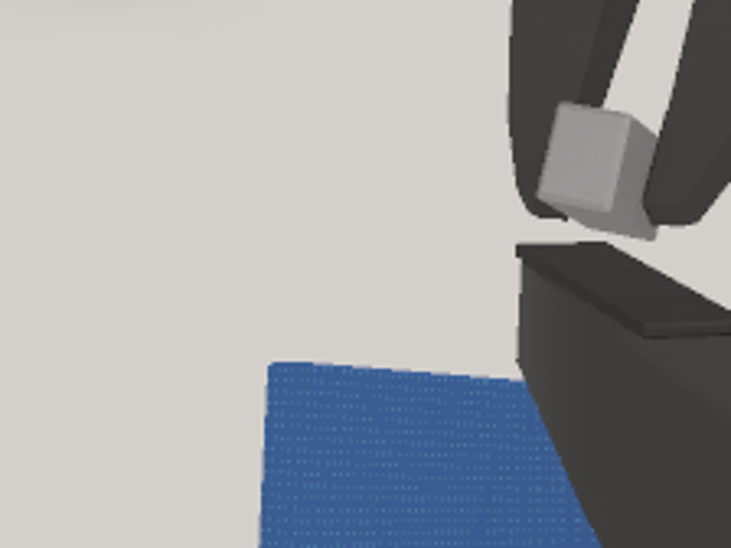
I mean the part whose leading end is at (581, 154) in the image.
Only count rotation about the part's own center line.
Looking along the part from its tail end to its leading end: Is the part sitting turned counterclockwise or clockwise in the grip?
counterclockwise
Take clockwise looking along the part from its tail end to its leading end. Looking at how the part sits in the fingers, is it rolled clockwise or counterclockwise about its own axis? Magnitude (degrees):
counterclockwise, 8°
